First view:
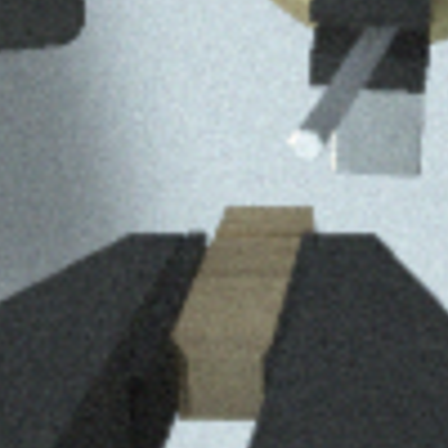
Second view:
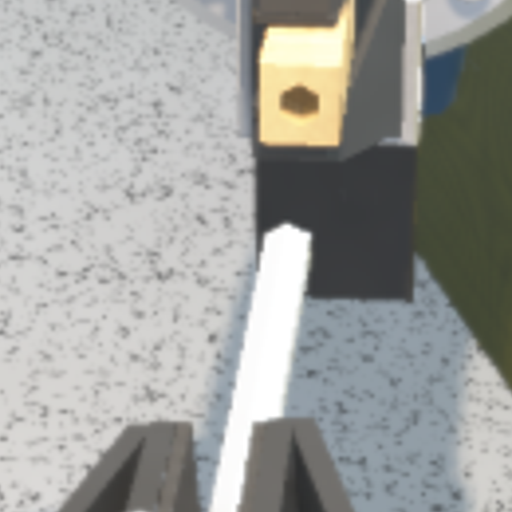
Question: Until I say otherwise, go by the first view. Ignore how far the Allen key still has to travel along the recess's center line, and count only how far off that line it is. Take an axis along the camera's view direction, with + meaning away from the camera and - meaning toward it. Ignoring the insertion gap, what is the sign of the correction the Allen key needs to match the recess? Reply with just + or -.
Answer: -

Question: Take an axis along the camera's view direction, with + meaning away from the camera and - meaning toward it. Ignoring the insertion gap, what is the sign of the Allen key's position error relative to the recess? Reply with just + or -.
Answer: +

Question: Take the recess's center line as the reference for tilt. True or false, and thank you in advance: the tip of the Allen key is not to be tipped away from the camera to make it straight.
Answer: True

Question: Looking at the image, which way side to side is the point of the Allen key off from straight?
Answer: Left

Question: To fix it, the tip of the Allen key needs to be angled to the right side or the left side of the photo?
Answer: It needs to be angled to the right side.

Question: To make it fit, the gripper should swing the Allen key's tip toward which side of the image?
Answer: Right
